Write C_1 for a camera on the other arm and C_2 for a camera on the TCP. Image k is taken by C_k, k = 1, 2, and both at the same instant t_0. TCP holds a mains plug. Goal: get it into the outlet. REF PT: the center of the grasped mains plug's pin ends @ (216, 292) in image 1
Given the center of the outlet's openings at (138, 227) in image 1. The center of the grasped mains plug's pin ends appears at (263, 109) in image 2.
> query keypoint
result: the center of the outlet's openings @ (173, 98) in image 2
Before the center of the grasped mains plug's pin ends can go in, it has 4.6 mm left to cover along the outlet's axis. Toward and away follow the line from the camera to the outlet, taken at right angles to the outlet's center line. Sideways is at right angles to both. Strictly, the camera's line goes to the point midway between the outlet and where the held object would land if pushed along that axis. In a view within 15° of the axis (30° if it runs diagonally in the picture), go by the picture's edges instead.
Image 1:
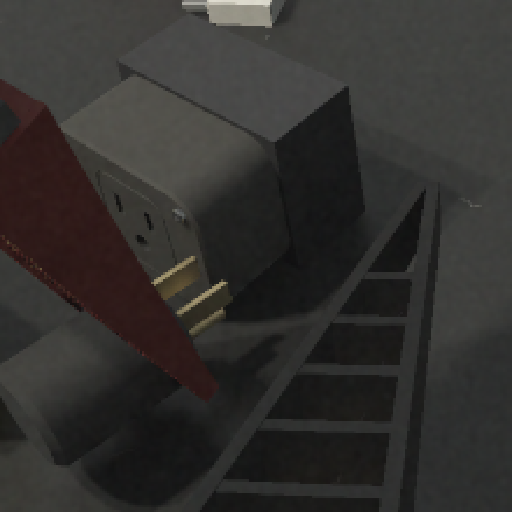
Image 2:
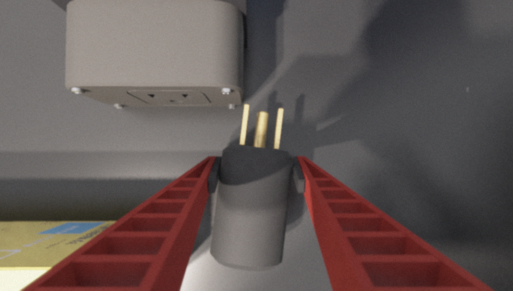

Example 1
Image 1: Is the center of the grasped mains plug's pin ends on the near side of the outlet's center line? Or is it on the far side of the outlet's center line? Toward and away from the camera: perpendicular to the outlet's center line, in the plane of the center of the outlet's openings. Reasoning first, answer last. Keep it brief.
Image 1: tip at (216, 292), outlet at (138, 227)
Image 2: tip at (263, 109), outlet at (173, 98)
Let g be the gap along the axis, d the offset away from image 1's camera, and s the offset downward in image 1
s ≈ 25.6 mm
In image 1 it looks -5.6 mm out along the axis: 0.93 g + 0.37 d - 0.02 s = -5.6
In image 2 it looks 34.5 mm across the axis (right is positive): -0.47 d + 0.88 s = 34.5
Solving: g = 4.7 mm, d = -25.5 mm
So: Near side
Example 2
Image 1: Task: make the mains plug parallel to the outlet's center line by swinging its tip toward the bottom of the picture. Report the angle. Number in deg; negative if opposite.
-6
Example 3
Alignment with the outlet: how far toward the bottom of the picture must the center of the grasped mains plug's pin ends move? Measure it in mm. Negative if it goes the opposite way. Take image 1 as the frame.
-25.6
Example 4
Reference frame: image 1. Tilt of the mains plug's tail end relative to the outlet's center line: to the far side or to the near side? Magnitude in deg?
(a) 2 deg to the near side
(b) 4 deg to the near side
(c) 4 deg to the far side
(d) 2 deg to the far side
c
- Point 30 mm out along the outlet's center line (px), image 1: (55, 292)
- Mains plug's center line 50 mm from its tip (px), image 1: (53, 402)
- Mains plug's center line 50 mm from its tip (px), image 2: (248, 237)
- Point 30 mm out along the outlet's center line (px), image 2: (172, 174)
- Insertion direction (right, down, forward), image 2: [0.00, -1.00, 0.04]
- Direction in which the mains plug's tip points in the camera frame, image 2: [0.12, -0.99, 0.05]
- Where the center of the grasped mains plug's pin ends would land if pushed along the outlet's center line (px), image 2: (263, 98)
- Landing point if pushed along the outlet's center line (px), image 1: (229, 281)
